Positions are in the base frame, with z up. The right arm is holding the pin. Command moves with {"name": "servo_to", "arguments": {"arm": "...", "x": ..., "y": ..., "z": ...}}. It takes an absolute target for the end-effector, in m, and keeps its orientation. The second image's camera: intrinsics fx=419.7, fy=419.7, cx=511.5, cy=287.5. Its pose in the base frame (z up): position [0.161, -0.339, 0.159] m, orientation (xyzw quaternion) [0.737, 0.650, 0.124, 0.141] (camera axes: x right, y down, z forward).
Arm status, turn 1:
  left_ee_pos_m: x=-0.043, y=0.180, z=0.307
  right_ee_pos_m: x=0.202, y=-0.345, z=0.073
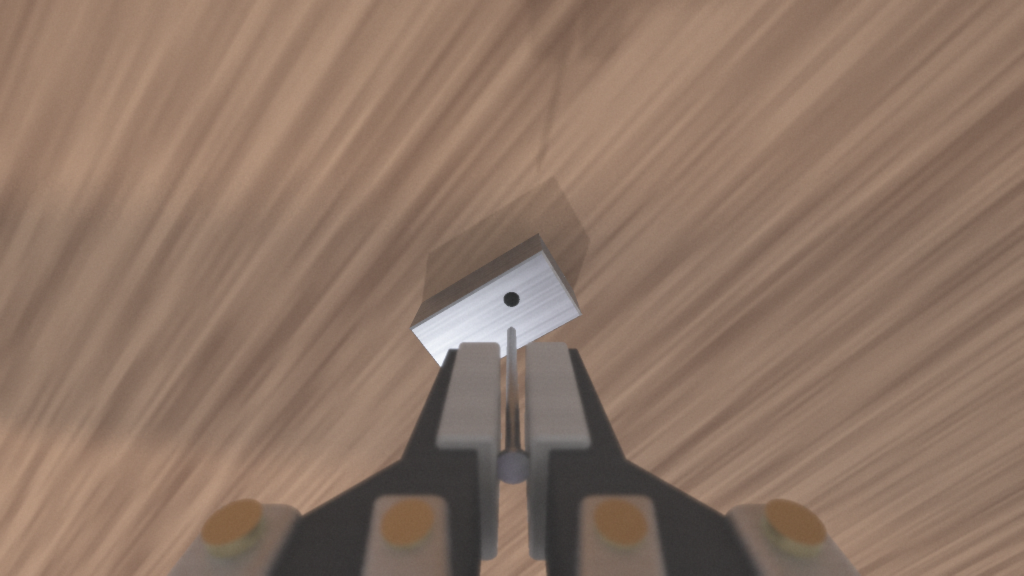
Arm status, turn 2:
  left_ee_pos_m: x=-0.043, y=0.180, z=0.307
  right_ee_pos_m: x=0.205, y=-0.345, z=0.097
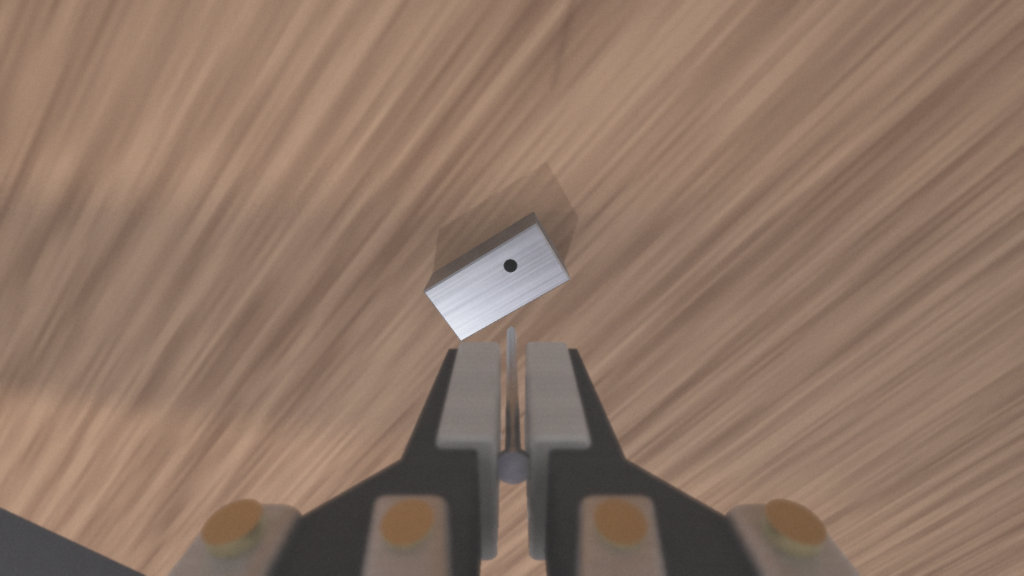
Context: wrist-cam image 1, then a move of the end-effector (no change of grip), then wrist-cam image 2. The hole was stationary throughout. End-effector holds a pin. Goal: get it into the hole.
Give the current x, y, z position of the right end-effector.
x=0.205, y=-0.345, z=0.097
